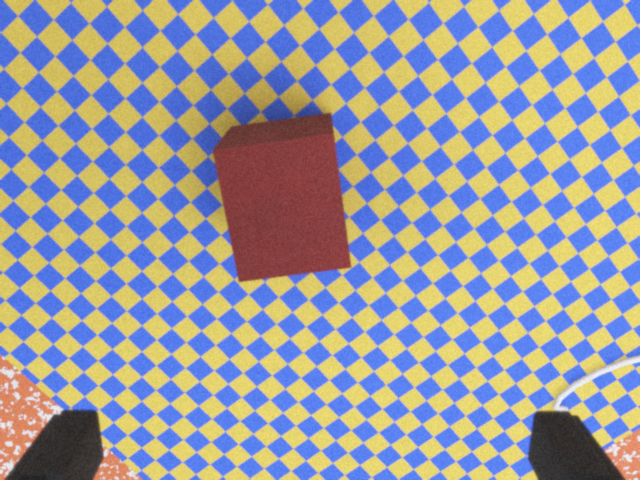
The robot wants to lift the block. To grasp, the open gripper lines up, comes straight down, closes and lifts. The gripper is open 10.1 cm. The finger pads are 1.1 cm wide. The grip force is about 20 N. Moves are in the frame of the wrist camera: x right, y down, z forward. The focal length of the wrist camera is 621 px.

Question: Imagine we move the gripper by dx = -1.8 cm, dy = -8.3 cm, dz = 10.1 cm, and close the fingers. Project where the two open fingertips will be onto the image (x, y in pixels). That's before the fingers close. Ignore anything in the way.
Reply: (146, 145) and (400, 146)

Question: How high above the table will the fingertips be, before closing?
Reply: 3.2 cm

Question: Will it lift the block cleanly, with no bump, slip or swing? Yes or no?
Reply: Yes

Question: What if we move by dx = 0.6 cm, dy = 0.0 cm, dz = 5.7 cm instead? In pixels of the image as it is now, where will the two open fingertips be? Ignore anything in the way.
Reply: (182, 379) and (490, 380)

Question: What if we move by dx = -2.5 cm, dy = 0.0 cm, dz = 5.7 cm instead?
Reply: (86, 379) and (394, 380)
